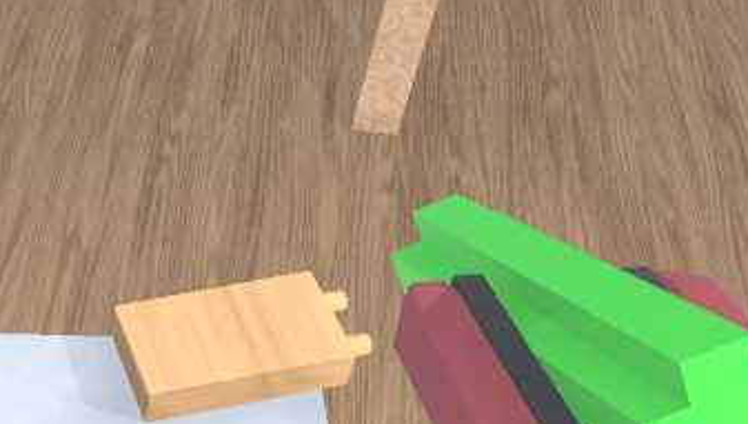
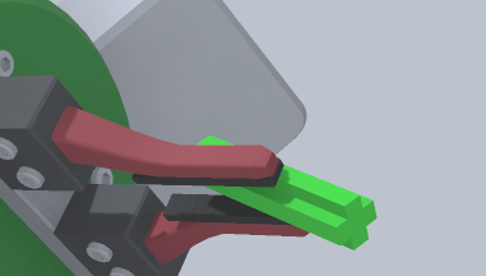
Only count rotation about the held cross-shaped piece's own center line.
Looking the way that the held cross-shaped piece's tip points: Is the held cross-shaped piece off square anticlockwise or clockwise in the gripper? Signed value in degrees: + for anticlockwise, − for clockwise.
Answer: 21.2
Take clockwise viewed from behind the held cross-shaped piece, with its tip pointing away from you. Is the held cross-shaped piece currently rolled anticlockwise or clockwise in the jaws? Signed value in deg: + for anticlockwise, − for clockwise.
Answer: 21.2
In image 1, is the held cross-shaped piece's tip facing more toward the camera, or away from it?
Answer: away
